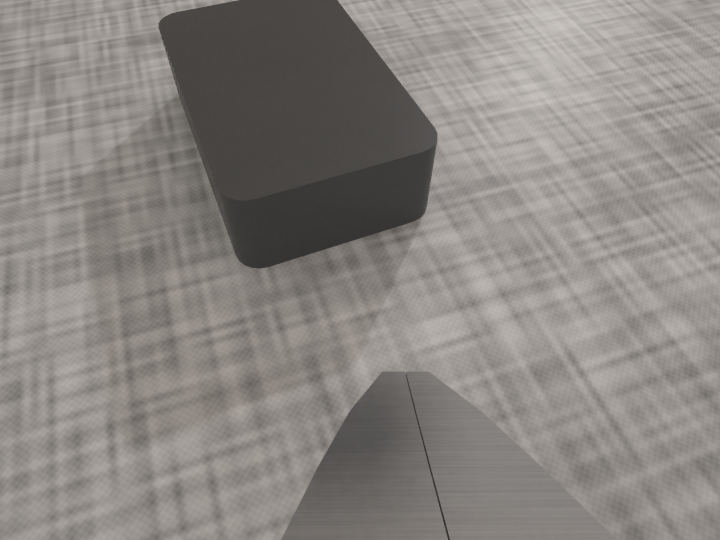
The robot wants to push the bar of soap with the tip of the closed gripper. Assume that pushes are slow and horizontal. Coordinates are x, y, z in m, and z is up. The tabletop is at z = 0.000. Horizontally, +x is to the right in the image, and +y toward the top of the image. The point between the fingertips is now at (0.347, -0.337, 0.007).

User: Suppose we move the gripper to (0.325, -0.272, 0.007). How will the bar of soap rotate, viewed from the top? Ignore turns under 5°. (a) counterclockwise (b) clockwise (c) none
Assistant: c

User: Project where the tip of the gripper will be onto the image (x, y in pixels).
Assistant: (309, 176)

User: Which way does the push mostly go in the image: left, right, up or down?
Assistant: up

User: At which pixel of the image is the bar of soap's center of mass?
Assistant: (288, 111)

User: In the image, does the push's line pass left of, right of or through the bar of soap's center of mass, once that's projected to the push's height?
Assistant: Through it
